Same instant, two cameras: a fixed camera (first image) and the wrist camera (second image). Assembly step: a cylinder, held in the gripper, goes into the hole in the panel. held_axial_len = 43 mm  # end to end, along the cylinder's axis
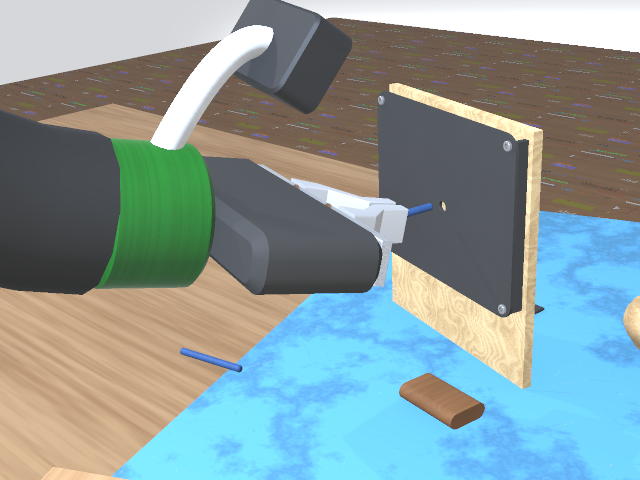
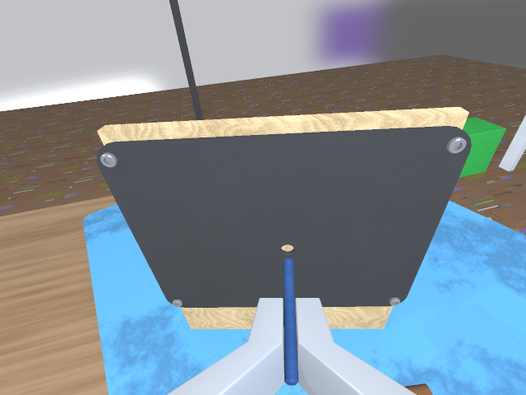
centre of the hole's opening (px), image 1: (442, 206)
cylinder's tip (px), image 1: (431, 206)
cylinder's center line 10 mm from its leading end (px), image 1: (415, 210)
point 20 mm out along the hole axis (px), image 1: (410, 214)
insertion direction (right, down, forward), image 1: [0.88, -0.21, 0.43]
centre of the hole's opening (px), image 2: (287, 249)
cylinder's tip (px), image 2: (288, 260)
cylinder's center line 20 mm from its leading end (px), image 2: (289, 306)
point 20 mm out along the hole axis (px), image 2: (288, 290)
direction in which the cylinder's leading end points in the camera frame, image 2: [0.03, -0.64, 0.77]
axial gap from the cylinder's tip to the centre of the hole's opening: 7 mm
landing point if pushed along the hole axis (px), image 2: (287, 247)
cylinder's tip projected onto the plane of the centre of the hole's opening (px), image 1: (442, 203)
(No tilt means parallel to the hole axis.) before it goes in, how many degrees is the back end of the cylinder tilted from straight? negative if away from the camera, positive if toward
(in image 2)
-3°
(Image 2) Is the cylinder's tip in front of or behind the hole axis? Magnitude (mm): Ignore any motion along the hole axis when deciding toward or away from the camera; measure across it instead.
2 mm in front
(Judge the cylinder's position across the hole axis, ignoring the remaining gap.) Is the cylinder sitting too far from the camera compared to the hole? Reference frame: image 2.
No
